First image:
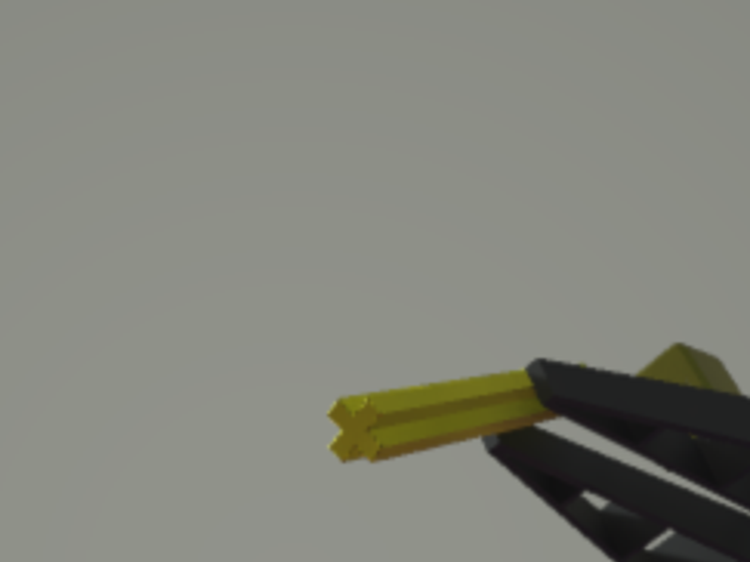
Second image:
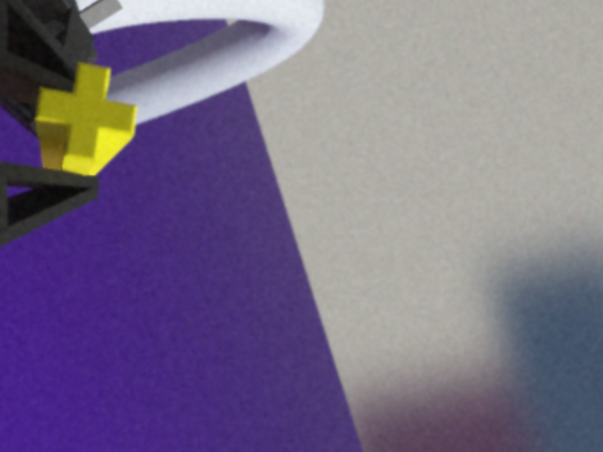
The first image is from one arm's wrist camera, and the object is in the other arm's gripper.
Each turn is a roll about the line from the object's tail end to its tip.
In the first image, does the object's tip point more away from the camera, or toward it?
Toward

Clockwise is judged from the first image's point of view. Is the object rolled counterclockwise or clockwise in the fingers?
Counterclockwise

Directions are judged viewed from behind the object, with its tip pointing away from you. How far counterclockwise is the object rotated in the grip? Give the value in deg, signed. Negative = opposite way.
-8

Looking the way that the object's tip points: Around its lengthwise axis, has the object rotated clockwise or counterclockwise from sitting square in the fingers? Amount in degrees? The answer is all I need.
8° clockwise
